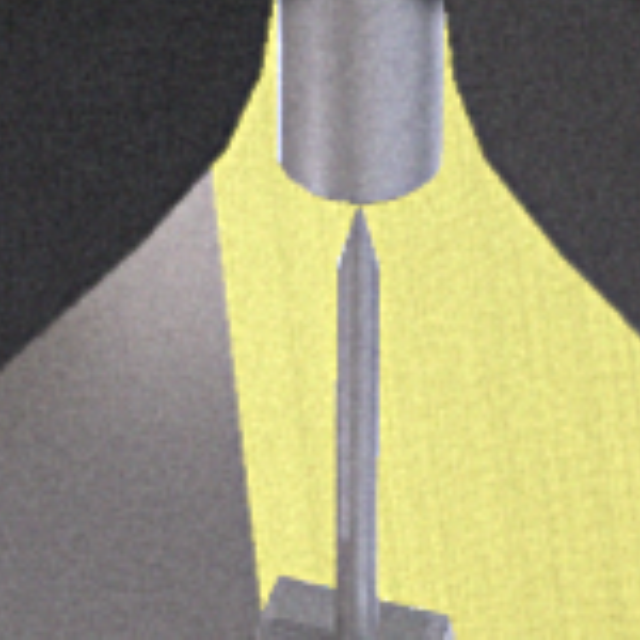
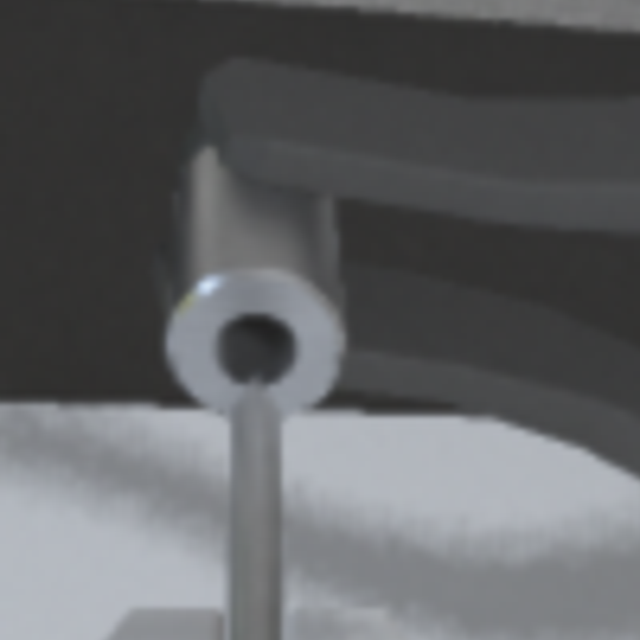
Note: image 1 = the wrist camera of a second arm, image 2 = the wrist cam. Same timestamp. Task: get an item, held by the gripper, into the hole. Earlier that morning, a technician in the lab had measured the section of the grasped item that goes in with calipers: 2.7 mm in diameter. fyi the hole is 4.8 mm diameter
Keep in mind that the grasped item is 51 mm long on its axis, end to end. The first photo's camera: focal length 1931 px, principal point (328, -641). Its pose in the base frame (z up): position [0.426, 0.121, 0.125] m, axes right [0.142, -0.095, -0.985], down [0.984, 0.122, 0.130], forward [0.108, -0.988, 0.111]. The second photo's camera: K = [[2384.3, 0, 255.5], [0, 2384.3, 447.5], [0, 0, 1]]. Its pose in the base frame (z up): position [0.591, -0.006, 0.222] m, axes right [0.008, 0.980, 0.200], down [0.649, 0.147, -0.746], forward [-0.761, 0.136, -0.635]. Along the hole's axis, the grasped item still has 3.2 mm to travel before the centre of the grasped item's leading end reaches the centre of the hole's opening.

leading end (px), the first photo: (359, 208)
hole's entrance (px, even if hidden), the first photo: (359, 159)
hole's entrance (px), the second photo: (255, 350)
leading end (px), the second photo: (255, 378)
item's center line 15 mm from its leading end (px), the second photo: (255, 529)
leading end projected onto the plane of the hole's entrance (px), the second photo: (255, 350)
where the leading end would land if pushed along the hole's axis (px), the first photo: (359, 159)

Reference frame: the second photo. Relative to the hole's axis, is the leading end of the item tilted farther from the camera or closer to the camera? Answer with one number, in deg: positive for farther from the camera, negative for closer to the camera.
0

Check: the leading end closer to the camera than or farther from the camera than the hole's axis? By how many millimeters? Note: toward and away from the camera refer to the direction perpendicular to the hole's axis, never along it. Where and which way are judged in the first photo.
0.0 mm

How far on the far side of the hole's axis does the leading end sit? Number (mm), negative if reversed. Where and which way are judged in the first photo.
0.0
